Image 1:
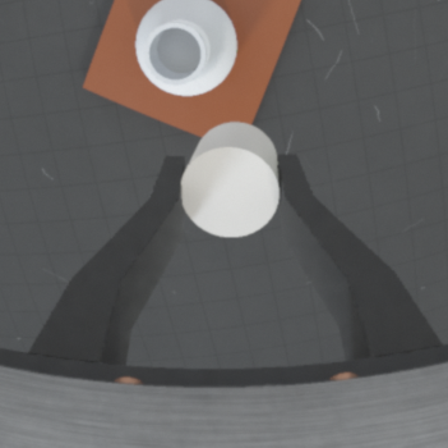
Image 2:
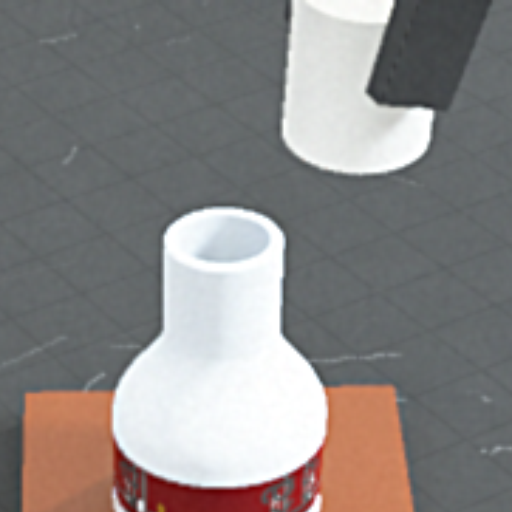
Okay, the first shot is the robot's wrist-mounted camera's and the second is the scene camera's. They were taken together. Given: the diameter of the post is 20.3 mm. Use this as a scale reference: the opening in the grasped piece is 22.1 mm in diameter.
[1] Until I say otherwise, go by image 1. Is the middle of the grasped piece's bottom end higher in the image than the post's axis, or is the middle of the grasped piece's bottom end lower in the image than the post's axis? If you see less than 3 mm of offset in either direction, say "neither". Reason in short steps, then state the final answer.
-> Leading end at [236, 161], post at [174, 53]
Gap along the axis ≈ 2.6 mm
Pushed straight on, it lands at [236, 159]
Its miss has a component of 105.1 px down in the image
Scale that way ≈ 3.07 px/mm
Offset = 105.1 / 3.07 = 34.2 mm
=> Lower
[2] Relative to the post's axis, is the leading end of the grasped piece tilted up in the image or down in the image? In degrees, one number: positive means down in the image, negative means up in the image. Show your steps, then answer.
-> Leading end at [236, 161]
20 mm back along its center line: [231, 183]
If it were straight, that would be at [235, 182]
The difference has a component of 0.5 px down in the image
At about 3.29 px/mm, that's 0.5 / 3.29 = 0.2 mm
Its back end leans asin(0.2 / 20) = 1° that way, so its leading end points up in the image
=> -1
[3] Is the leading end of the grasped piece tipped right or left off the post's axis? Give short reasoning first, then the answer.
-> Leading end at [236, 161]
20 mm back along its center line: [231, 183]
If it were straight, that would be at [235, 182]
The difference has a component of 4.4 px left
At about 3.59 px/mm, that's 4.4 / 3.59 = 1.2 mm
Its back end leans asin(1.2 / 20) = 3° that way, so its leading end points right
=> Right
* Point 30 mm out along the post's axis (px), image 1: [160, 65]
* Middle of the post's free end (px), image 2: [223, 238]
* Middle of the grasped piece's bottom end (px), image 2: [355, 134]
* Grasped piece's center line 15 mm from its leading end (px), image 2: [363, 55]
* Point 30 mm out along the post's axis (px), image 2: [228, 70]
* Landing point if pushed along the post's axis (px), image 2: [354, 147]
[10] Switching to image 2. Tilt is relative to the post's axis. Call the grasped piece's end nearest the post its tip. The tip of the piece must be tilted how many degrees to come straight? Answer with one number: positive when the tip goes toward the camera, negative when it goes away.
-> +3°
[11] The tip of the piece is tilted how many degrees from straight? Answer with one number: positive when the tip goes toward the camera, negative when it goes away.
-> -3°
